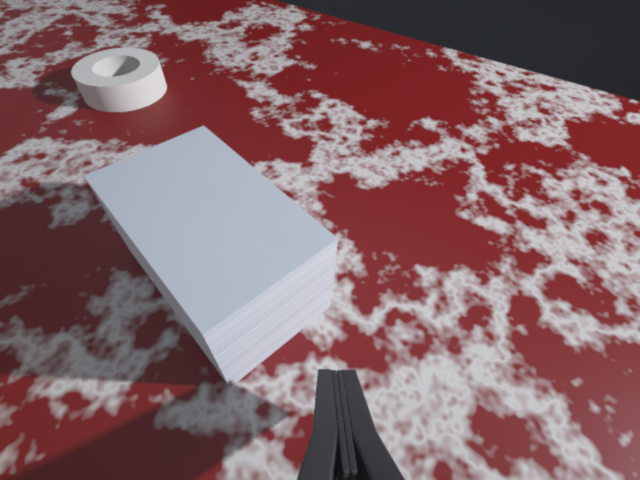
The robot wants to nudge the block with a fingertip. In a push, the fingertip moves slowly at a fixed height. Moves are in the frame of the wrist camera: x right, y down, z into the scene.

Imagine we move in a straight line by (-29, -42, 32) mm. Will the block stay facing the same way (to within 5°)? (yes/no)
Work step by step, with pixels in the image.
The push goes from (336, 389) to (264, 262).
In the image, it goes mostly up.
The center of mass is at (215, 245). Projected to the push's height, it's at (218, 255).
The push's line passes right of the center of mass.
Pushing up, right of the center of mass, turns it counterclockwise.
Answer: no
